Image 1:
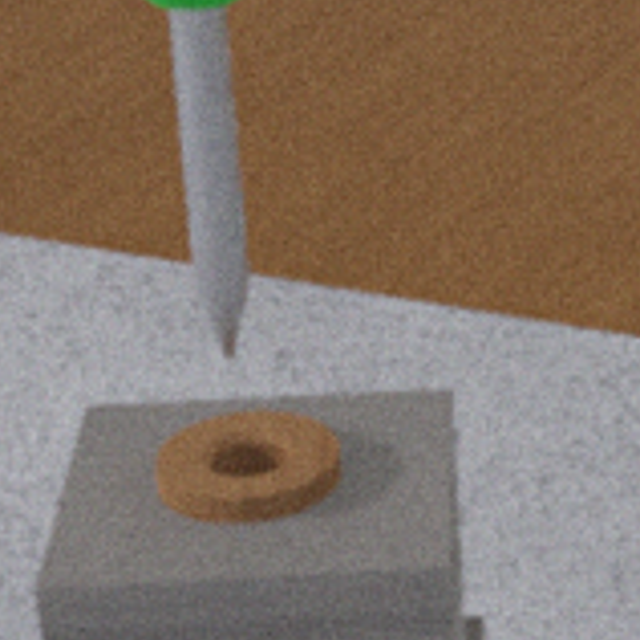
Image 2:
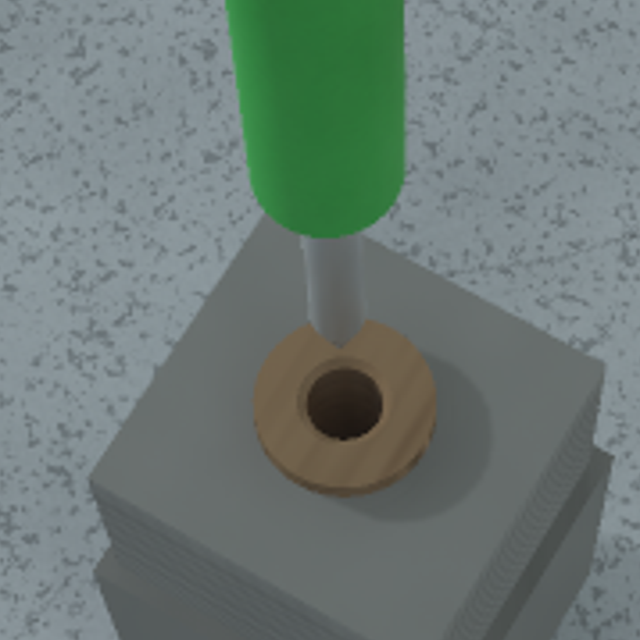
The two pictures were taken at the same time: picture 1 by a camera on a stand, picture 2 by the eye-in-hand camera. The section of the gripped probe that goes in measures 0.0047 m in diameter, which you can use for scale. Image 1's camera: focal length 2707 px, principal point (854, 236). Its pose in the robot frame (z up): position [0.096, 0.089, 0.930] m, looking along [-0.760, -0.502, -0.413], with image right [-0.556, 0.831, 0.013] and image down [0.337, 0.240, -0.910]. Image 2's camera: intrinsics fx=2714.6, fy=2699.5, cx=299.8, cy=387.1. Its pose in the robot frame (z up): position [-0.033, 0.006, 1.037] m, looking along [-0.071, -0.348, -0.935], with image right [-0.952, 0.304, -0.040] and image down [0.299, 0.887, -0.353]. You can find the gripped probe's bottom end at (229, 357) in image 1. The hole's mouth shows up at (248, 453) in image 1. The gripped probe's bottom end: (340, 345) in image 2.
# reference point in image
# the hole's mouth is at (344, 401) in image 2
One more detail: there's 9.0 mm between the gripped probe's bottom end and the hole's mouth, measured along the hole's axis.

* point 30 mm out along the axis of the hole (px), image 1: (220, 145)
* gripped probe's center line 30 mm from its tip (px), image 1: (200, 40)
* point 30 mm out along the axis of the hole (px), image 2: (334, 269)
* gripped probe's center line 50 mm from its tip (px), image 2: (320, 80)
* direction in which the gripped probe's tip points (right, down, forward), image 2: [0.04, 0.35, 0.93]
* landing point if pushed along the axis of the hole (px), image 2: (342, 382)
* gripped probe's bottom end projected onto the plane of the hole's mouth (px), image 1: (237, 446)

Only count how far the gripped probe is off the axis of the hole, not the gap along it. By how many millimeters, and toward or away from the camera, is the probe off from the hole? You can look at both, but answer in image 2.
1.8 mm away from the camera.

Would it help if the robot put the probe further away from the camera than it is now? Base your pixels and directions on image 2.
No

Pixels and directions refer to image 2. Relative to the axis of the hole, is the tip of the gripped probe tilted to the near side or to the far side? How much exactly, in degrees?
0.0 degrees

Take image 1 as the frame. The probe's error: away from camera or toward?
Away from the camera.
